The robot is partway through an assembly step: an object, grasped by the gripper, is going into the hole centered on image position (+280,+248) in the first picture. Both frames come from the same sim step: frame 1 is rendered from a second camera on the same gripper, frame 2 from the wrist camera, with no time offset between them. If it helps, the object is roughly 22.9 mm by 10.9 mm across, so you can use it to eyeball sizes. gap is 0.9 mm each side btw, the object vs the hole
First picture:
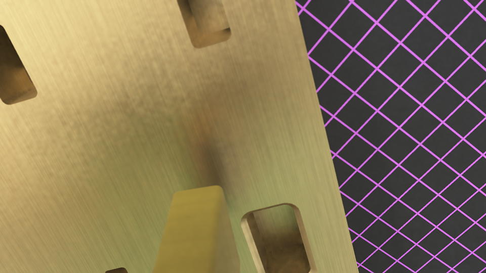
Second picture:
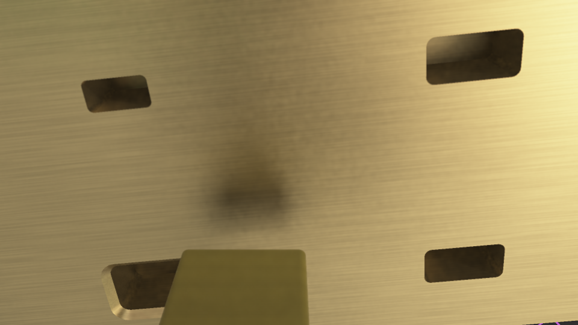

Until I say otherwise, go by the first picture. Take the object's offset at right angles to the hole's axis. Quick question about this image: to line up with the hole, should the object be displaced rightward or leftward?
It should be displaced rightward.

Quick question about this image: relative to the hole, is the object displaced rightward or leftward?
It's displaced leftward.

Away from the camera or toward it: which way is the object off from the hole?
toward

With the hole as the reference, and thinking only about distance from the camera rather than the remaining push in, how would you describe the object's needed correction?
Further from the camera

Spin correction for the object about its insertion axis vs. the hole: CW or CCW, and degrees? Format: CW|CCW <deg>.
CCW 6

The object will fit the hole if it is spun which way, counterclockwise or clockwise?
counterclockwise

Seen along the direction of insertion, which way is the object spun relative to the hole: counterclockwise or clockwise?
It's spun clockwise.
